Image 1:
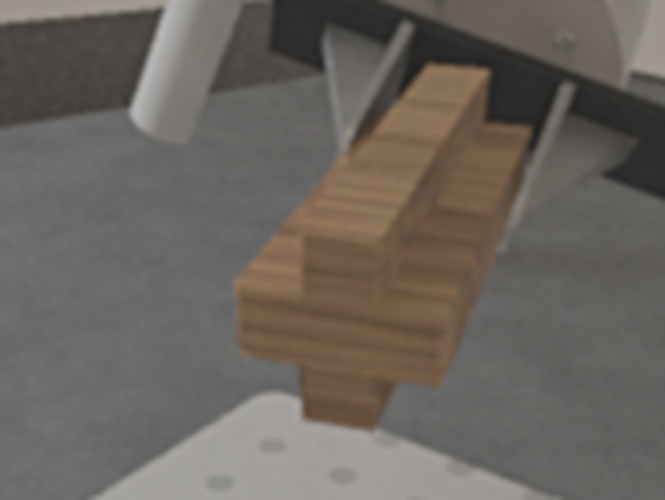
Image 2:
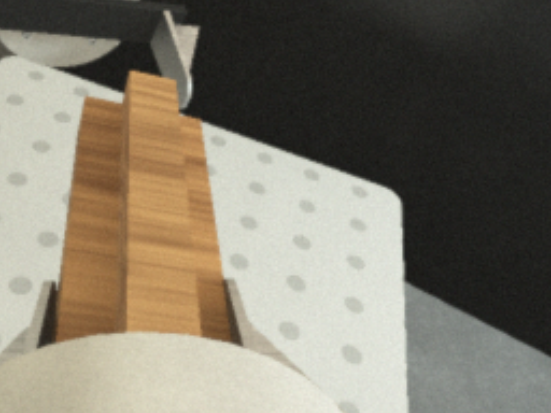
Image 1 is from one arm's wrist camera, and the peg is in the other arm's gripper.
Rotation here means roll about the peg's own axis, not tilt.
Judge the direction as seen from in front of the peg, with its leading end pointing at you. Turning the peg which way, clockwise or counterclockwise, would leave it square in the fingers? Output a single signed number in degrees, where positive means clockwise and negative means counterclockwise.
14
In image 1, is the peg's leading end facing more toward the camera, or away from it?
Toward
